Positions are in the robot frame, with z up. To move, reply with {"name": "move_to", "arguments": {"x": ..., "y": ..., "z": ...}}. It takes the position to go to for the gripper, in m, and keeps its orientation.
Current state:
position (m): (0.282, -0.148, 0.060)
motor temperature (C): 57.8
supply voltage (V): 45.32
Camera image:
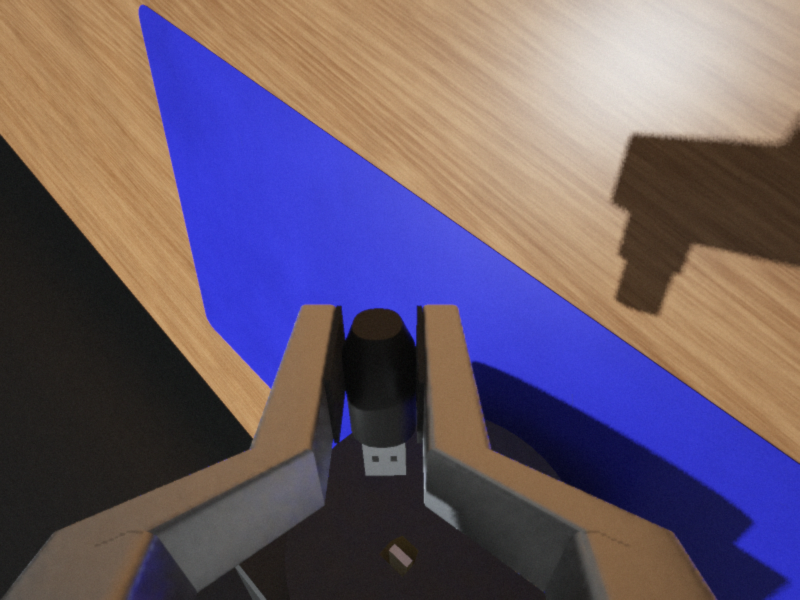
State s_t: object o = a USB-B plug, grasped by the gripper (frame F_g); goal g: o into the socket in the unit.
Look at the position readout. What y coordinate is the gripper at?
-0.148 m
